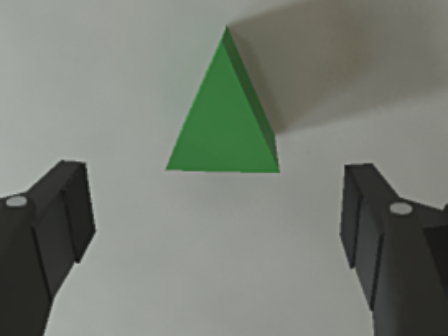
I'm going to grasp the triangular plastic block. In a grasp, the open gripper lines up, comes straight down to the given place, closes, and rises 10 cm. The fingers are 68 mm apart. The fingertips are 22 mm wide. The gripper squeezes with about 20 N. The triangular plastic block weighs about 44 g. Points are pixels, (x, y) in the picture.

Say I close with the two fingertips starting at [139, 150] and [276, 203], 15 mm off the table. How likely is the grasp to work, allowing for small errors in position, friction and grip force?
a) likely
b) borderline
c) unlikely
b
